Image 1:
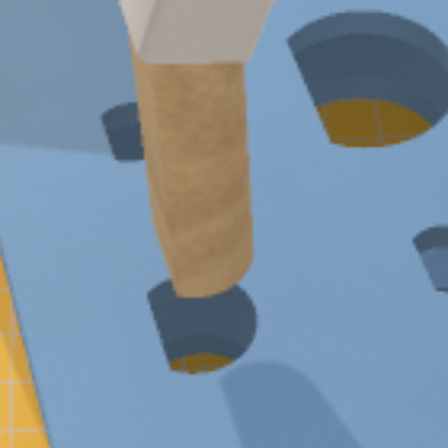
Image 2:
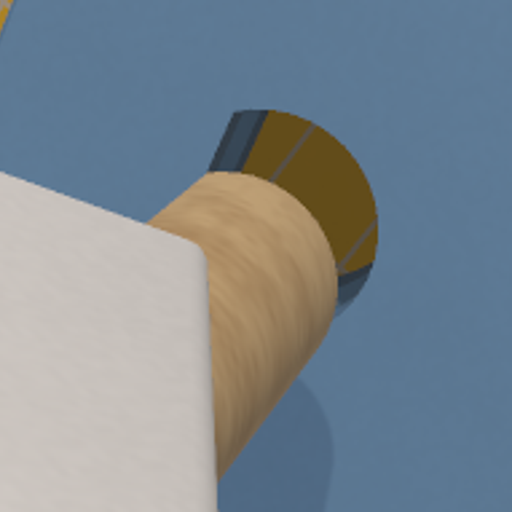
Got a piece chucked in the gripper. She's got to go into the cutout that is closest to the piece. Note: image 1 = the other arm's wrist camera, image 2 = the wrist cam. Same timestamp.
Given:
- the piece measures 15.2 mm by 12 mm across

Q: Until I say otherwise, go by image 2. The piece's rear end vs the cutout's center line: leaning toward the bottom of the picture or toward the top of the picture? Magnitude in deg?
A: Up, 0.3°

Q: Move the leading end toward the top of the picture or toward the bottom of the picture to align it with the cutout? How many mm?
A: Up, 0.4 mm
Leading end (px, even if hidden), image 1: (196, 254)
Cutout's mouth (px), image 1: (195, 322)
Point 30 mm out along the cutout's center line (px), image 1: (182, 183)
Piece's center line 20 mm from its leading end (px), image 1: (187, 154)
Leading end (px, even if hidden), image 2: (229, 280)
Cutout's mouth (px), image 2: (261, 227)
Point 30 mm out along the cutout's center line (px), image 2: (163, 329)
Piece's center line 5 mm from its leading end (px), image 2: (212, 298)
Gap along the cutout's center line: 15.0 mm
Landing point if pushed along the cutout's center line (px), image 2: (273, 233)
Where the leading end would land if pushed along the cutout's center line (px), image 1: (202, 320)

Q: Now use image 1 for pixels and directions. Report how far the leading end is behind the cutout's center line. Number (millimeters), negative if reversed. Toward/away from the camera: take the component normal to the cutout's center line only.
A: 0.2
